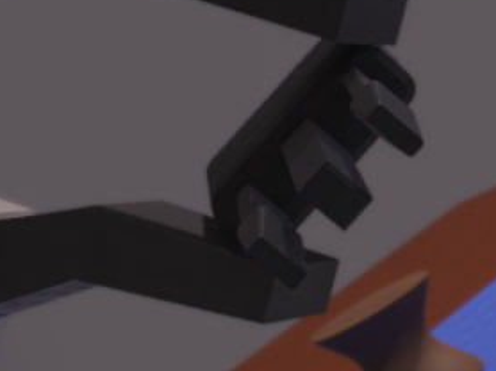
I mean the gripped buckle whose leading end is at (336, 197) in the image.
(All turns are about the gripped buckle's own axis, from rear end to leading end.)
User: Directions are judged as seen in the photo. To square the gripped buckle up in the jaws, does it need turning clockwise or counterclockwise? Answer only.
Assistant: counterclockwise
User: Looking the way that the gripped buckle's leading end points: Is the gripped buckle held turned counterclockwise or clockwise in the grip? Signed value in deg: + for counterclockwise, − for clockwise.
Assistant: +27.3
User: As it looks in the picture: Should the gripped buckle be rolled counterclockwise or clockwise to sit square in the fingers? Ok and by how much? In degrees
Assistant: counterclockwise, 27.3°
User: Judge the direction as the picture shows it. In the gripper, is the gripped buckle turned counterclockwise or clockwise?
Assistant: clockwise
